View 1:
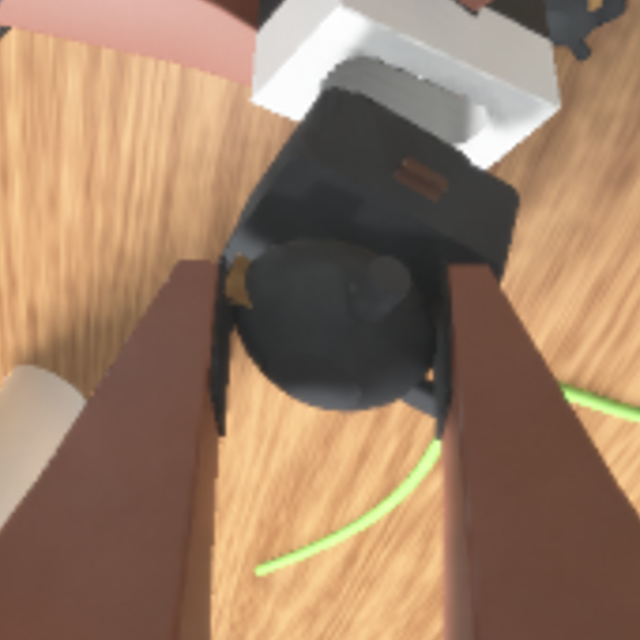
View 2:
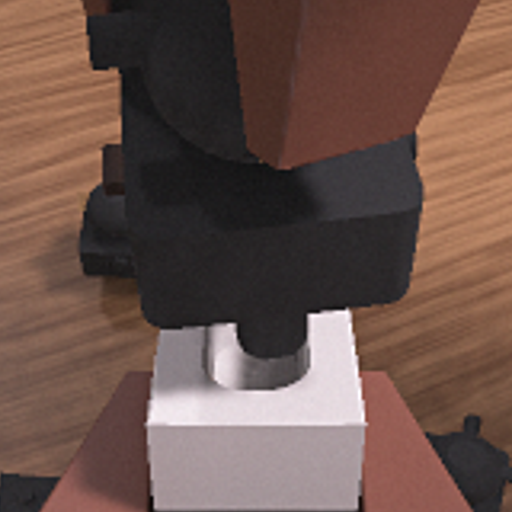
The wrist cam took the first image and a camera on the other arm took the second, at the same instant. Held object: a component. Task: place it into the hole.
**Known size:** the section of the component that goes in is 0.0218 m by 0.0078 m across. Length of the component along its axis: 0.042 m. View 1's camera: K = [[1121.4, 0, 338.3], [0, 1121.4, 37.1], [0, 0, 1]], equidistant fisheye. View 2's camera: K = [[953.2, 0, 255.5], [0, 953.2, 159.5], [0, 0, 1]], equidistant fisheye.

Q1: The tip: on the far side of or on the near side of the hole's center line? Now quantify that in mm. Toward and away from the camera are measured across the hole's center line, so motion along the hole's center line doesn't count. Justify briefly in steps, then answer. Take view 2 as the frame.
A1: View 2: tip at [262, 284], hole at [255, 321]
View 1: tip at [401, 140], hole at [407, 107]
Let g be the gap along the axis, d the offset away from view 2's camera, and s the offset to the right in view 2
s ≈ 0.8 mm
In view 2 it looks 4.2 mm out along the axis: 0.82 g + 0.57 d = 4.2
In view 1 it looks -1.0 mm across the axis (right is positive): 0.8 d - 0.6 s = -1.0
Solving: g = 5.6 mm, d = -0.6 mm
Answer: Near side, 0.6 mm
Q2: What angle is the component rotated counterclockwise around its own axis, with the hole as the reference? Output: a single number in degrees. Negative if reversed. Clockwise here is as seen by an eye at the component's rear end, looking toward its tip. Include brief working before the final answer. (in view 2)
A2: Across its tip, its midline runs from [230, 288] to [294, 281]
Matched to the hole, that would run from [230, 285] to [294, 284]
So it's rolled about 7° counterclockwise
Answer: 7
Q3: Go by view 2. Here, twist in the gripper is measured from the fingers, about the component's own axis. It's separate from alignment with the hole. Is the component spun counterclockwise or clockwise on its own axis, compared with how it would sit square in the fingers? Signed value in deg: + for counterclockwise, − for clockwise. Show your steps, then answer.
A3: Across its tip, its midline runs from [230, 288] to [294, 281]
Square in the fingers, that would run from [235, 299] to [289, 270]
So it's rolled about 26° clockwise
Answer: -26
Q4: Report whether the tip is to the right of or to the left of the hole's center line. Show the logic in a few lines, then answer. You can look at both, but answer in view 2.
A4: Tip at [262, 284], hole at [255, 321]
Gap along the axis ≈ 5.5 mm
Pushed straight in, it lands at [262, 324]
Its miss has a component of 6.4 px right
Scale that way ≈ 8.49 px/mm
Offset = 6.4 / 8.49 = 0.8 mm
Answer: Right
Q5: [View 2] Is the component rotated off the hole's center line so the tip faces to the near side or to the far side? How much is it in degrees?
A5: Far side, 18 deg
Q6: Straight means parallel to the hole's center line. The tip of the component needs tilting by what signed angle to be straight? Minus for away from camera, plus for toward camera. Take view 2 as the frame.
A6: +18°
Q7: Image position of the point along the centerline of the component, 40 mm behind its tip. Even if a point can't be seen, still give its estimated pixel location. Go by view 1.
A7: [317, 370]
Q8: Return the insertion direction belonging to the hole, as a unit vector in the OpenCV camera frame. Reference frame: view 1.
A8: [0.01, -0.73, 0.69]
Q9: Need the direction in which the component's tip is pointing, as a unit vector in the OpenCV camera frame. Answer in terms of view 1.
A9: [0.27, -0.56, 0.78]
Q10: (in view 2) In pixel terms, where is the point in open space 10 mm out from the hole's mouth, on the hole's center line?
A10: [255, 248]
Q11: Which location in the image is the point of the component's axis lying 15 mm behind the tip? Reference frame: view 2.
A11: [260, 193]
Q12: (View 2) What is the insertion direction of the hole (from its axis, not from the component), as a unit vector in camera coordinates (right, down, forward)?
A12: [0.00, 0.90, 0.43]
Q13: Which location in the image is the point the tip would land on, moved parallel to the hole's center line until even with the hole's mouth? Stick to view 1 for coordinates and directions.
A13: [400, 108]
